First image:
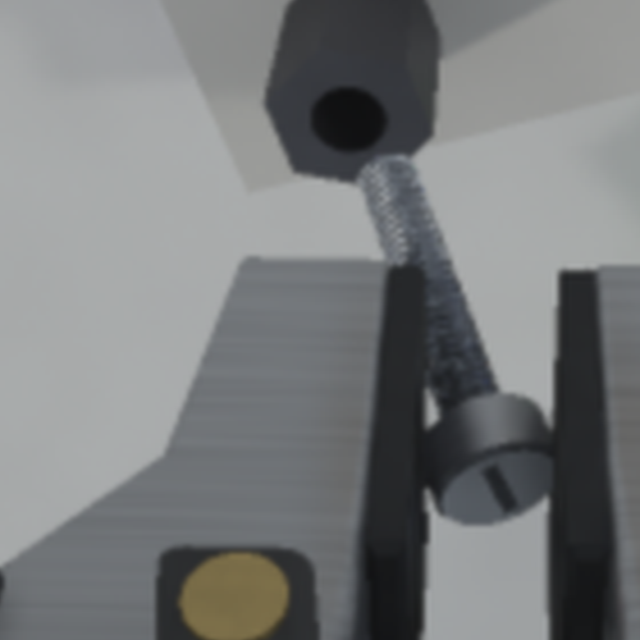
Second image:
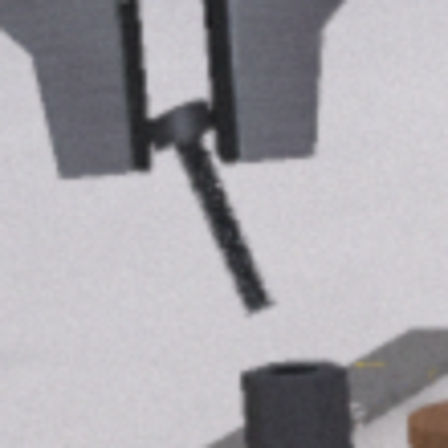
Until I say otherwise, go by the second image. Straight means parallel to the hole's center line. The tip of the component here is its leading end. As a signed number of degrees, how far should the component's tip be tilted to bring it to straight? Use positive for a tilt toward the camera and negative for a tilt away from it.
-12°
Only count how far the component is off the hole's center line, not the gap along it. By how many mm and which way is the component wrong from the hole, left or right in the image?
3.1 mm left
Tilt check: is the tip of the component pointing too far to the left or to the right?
right
